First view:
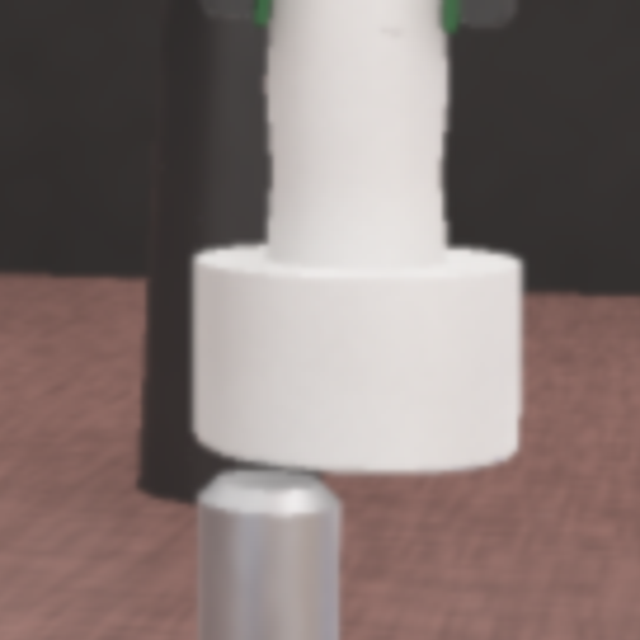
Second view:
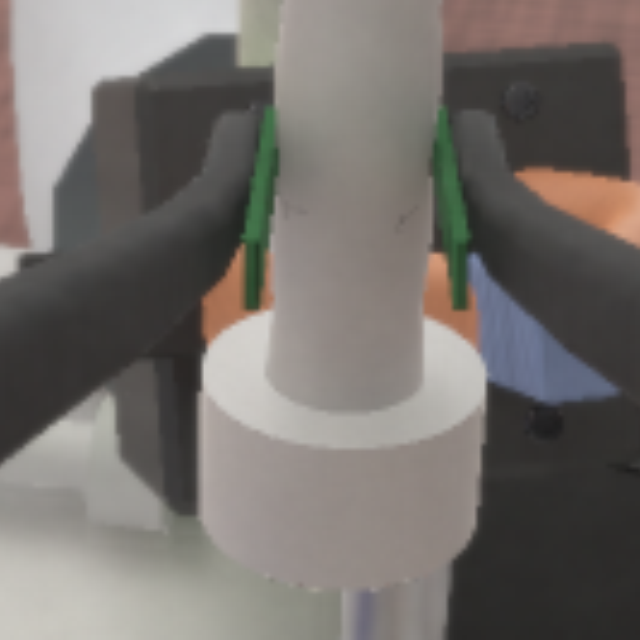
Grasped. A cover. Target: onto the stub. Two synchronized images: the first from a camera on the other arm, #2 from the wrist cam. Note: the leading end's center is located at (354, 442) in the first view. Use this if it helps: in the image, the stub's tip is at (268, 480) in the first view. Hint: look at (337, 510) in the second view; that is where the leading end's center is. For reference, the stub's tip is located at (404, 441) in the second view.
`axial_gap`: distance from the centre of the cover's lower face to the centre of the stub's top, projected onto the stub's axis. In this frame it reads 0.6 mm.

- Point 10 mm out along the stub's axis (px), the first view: (269, 319)
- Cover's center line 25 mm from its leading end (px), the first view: (356, 62)
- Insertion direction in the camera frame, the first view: [0.01, 1.00, 0.05]
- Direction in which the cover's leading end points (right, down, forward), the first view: [0.01, 1.00, 0.06]
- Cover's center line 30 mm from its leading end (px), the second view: (355, 147)
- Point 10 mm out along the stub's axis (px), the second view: (411, 331)
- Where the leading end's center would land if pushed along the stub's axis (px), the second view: (337, 517)
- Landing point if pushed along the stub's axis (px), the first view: (354, 451)
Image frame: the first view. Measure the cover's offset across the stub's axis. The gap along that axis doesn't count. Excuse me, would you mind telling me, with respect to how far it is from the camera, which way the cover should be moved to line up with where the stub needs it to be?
Nearer the camera
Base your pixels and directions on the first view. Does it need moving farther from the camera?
No.
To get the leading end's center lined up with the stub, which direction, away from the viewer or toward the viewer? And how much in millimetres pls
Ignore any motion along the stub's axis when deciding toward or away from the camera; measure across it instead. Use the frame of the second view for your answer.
Away, 11 mm
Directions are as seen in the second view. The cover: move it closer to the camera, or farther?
Farther
